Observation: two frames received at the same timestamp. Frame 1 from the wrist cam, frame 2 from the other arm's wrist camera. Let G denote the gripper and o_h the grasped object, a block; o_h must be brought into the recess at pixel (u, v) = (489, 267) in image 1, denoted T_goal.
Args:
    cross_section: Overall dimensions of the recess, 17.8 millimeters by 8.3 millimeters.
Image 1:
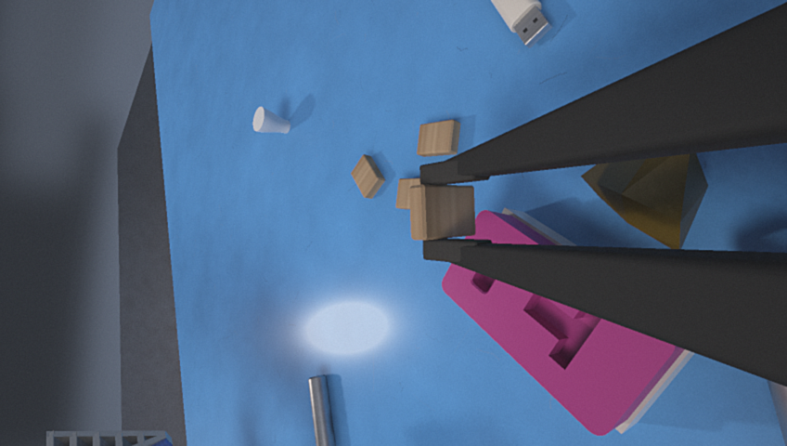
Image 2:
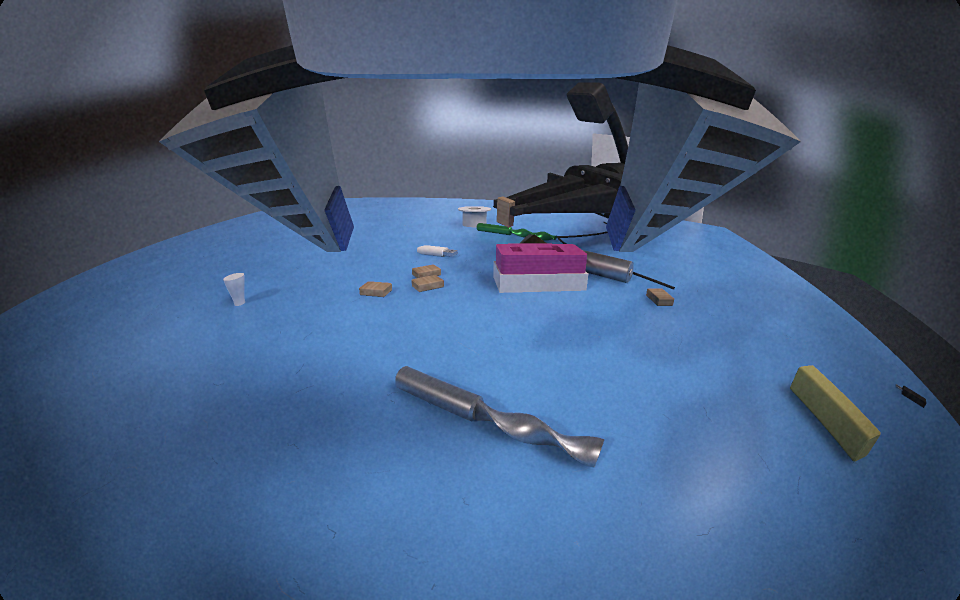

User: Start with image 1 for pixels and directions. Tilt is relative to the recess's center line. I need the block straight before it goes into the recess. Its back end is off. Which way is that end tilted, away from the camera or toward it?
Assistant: Away from the camera.

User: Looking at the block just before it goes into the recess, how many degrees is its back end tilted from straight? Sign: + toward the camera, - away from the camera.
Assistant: -5°

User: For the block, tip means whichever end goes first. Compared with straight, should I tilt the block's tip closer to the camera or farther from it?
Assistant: Farther from the camera.

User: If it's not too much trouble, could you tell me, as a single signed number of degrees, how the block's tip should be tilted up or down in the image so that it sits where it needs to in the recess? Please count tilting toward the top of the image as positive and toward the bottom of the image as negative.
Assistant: -9°

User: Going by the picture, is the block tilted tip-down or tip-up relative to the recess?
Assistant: tip-up

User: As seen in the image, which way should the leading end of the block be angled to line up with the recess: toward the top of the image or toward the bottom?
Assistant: bottom

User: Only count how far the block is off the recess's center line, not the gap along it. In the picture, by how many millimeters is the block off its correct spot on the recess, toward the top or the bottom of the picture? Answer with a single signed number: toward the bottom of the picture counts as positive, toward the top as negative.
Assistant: -18.8 mm

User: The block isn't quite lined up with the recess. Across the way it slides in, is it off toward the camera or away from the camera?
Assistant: toward

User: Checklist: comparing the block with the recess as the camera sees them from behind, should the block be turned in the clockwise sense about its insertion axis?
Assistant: Yes

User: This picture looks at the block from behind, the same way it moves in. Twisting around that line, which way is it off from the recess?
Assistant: Counterclockwise.
